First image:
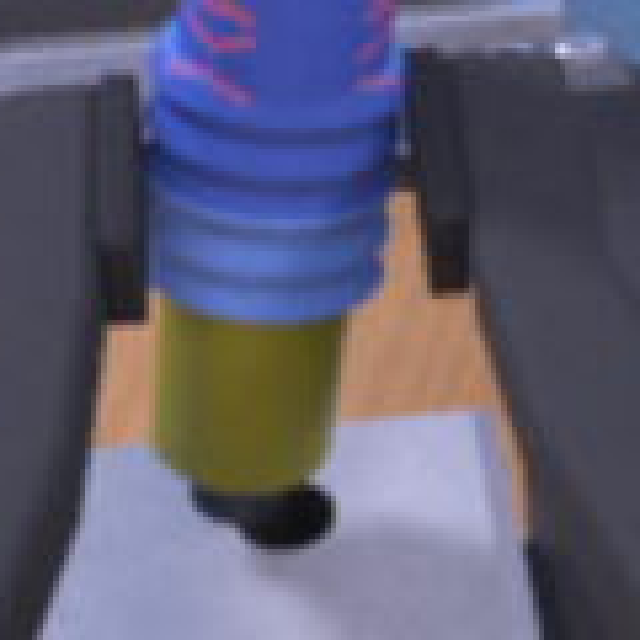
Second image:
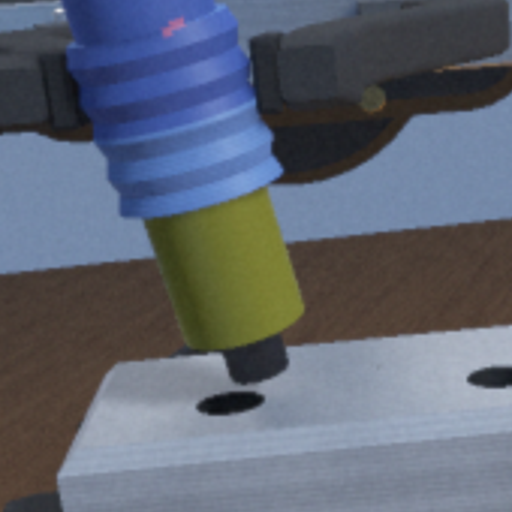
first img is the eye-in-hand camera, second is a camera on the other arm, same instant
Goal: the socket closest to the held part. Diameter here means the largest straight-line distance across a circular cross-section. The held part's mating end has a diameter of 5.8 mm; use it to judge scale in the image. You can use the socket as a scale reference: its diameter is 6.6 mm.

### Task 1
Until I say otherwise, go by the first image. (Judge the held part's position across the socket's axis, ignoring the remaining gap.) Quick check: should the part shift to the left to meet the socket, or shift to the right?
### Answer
It should shift to the right.
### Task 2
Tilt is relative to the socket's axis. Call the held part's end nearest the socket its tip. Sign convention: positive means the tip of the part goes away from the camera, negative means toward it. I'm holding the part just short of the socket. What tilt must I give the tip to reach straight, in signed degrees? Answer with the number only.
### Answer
3
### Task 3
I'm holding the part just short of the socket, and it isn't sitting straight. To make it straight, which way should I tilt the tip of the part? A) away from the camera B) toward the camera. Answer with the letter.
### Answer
A
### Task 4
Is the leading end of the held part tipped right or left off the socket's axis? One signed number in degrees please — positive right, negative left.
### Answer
-9
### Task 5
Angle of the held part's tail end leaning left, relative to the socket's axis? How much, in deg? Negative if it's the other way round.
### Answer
-9
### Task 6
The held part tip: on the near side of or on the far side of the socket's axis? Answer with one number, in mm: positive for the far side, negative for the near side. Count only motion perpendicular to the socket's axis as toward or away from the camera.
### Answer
-0.6
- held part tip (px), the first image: (233, 496)
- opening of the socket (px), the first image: (285, 515)
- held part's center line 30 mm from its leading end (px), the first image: (277, 91)
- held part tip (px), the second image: (260, 371)
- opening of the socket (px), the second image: (230, 403)
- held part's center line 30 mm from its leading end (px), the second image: (157, 59)
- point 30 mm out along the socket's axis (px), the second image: (183, 82)
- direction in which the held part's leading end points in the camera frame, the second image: [0.22, 0.88, 0.43]
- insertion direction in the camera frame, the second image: [0.06, 0.93, 0.37]
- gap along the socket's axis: 2.6 mm
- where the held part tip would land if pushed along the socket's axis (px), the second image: (264, 397)
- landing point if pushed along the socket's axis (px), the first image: (237, 527)
